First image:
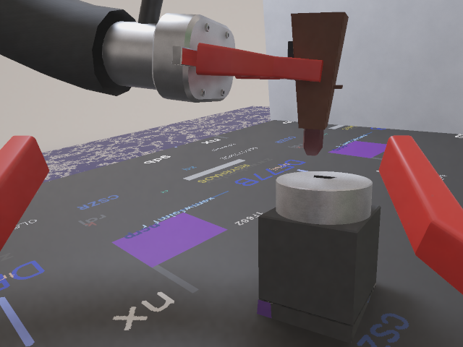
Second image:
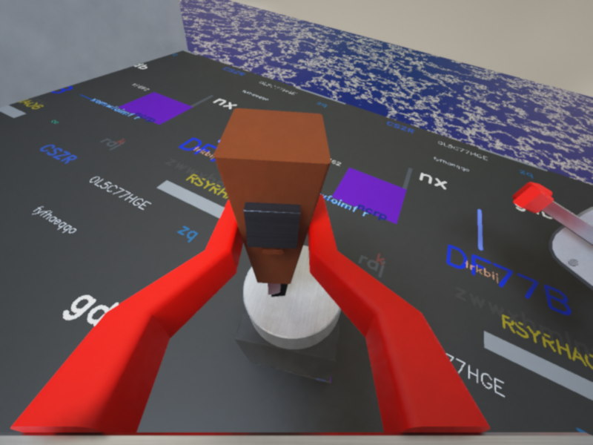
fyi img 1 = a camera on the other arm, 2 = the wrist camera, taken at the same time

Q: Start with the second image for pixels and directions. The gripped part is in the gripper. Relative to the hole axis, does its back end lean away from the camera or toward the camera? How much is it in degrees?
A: 2° away
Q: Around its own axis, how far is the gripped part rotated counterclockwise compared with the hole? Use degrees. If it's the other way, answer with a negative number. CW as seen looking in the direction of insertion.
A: 12
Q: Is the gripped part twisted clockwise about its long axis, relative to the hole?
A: no
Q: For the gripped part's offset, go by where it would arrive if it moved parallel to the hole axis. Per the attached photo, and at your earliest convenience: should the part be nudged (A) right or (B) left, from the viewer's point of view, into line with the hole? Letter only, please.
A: A
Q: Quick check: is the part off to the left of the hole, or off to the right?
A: It's off to the left.
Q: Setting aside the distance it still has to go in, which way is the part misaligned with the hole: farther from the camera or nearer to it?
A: Nearer
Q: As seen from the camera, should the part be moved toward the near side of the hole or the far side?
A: far
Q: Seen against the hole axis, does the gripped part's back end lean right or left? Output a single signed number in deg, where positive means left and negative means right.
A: -6
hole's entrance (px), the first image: (323, 177)
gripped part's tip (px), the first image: (311, 154)
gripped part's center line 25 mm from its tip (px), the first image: (313, 117)
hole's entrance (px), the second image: (280, 285)
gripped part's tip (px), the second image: (274, 288)
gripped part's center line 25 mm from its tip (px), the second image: (275, 260)
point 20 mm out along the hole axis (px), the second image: (278, 268)
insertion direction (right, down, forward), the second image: [0.03, 0.66, 0.75]
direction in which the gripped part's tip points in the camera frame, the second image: [-0.07, 0.70, 0.71]
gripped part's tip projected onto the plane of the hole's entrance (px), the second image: (277, 299)
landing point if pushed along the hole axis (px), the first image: (310, 175)
